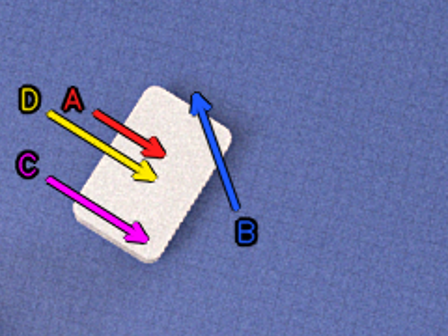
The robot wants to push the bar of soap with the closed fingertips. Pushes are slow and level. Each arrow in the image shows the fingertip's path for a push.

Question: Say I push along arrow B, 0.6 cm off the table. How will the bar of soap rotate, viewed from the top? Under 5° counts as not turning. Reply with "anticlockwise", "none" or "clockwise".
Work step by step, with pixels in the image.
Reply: The push goes from [236, 207] to [196, 96].
In the image, it goes mostly up.
The center of mass is at [152, 175].
The push's line passes right of the center of mass.
Pushing up, right of the center of mass, turns it counterclockwise.
Answer: anticlockwise
